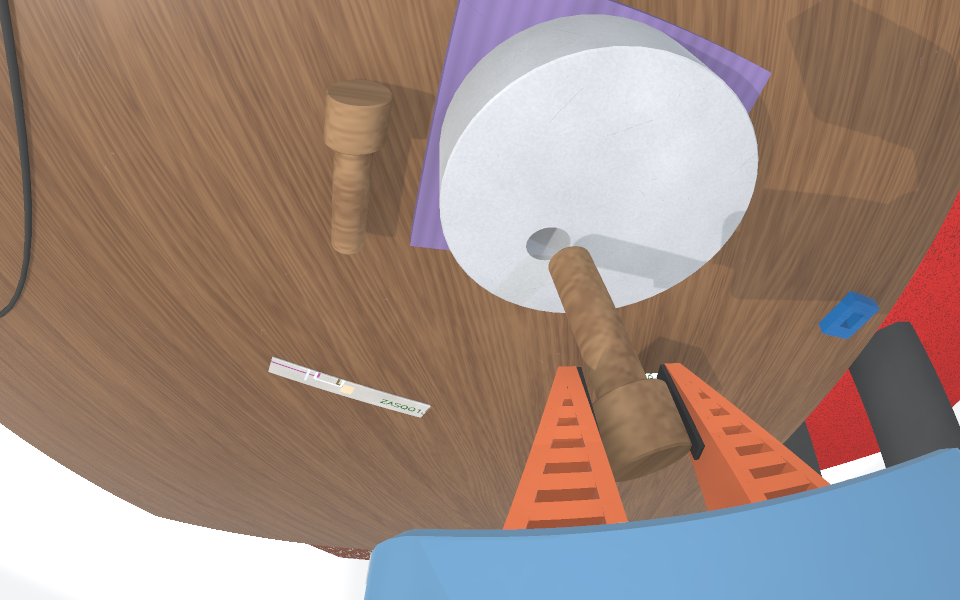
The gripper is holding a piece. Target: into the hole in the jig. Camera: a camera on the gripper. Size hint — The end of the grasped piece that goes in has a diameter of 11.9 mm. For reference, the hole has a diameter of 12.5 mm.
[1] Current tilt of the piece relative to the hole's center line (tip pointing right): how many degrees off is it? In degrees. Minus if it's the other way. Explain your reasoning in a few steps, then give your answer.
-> Tip at (568, 260)
50 mm back along its center line: (638, 429)
If it were straight, that would be at (612, 434)
The difference has a component of 26.5 px right
At about 4.78 px/mm, that's 26.5 / 4.78 = 5.5 mm
Its rear end leans asin(5.5 / 50) = 6° that way, so its tip points left
Answer: -6

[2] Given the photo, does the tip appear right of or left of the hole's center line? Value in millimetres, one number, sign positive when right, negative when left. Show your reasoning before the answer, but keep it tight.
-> Tip at (568, 260), hole at (548, 244)
Gap along the axis ≈ 6.7 mm
Pushed straight in, it lands at (563, 243)
Its miss has a component of 14.9 px right
Scale that way ≈ 3.59 px/mm
Offset = 14.9 / 3.59 = 4.2 mm
Answer: 4.2

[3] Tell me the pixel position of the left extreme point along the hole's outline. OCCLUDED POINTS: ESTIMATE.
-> (526, 250)

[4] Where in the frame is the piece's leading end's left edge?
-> (551, 266)

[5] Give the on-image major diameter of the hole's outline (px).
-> 45

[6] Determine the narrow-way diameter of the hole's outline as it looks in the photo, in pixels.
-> 32

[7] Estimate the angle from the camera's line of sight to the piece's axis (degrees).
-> 50

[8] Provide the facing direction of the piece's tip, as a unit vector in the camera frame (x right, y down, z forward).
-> [-0.19, -0.76, 0.62]

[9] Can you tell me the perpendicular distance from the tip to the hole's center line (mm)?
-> 4.3

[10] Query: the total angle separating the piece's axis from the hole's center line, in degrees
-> 7
